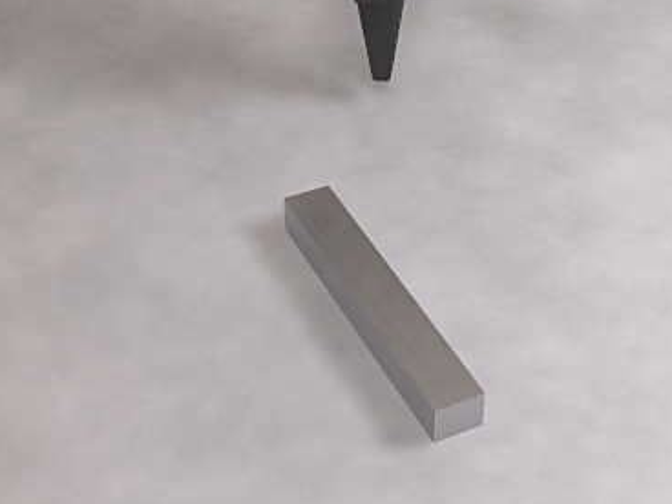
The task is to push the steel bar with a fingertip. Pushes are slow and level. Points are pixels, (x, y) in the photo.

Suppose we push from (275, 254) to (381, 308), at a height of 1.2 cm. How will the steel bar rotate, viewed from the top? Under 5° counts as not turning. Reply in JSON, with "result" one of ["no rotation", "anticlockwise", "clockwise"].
{"result": "clockwise"}
